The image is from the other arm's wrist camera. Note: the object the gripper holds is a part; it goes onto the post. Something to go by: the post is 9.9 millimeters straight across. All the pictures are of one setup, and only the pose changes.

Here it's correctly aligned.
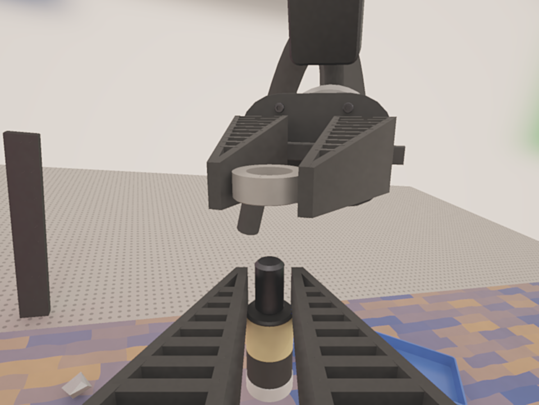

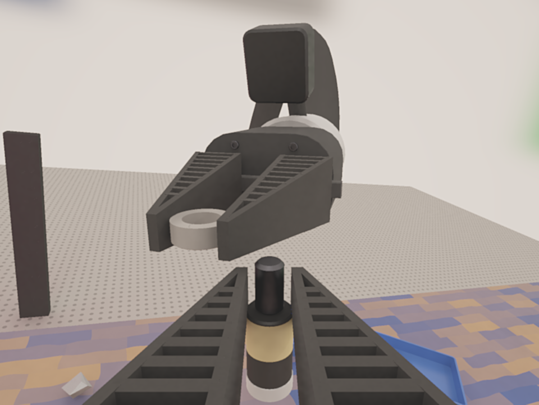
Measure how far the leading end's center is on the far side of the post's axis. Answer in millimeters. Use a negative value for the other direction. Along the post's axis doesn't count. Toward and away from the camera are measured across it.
18.9

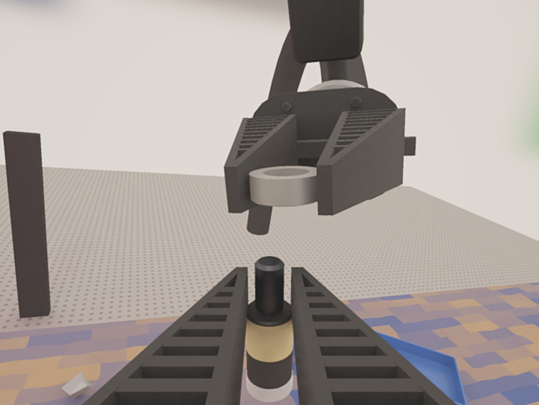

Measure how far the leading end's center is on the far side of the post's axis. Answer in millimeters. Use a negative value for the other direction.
0.8

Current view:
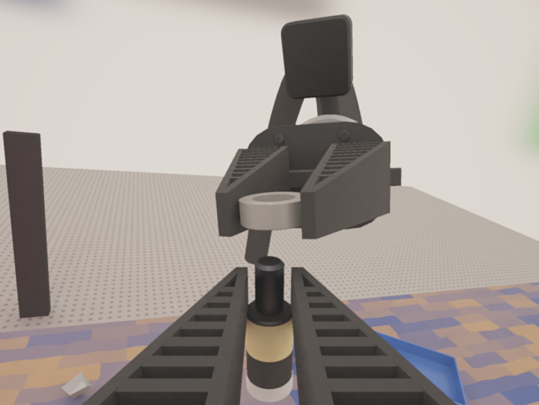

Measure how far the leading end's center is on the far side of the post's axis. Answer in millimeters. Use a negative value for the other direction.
4.8

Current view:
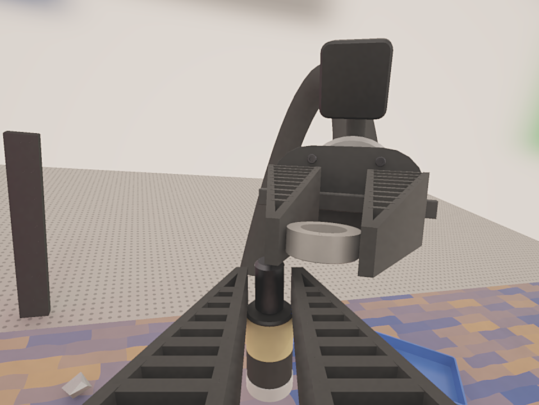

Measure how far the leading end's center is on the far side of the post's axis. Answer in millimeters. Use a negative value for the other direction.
-3.1

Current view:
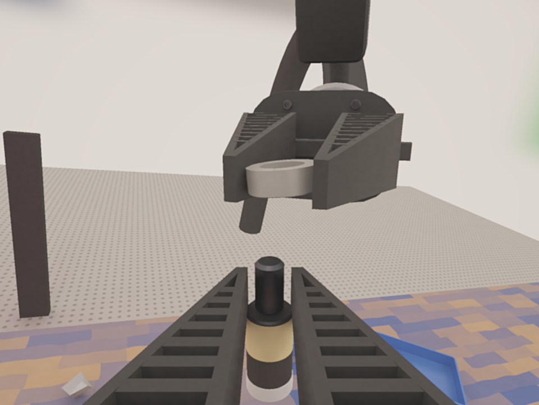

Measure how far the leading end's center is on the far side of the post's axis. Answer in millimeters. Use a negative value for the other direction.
3.0

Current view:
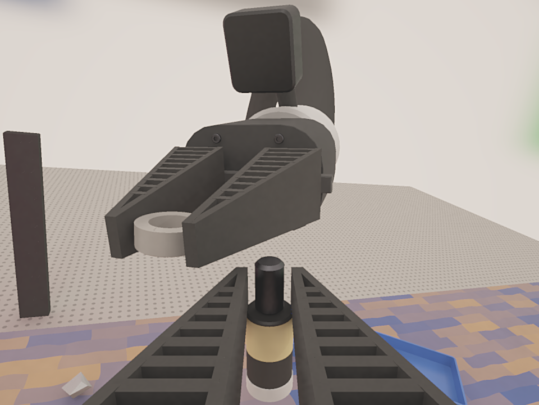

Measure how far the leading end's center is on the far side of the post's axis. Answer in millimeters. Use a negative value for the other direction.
8.2
